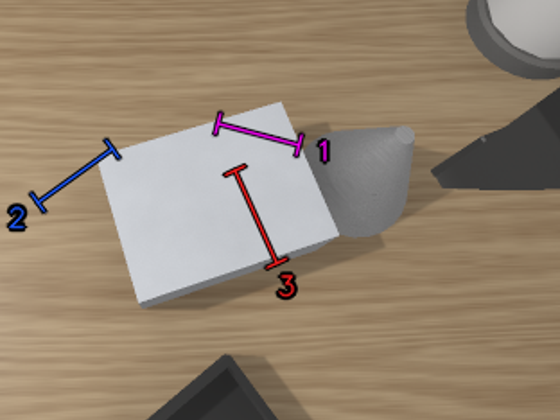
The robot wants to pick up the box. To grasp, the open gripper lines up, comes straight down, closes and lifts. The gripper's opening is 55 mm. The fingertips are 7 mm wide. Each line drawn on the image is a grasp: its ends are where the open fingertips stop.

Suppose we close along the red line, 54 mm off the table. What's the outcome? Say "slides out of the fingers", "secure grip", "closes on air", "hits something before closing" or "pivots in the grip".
closes on air
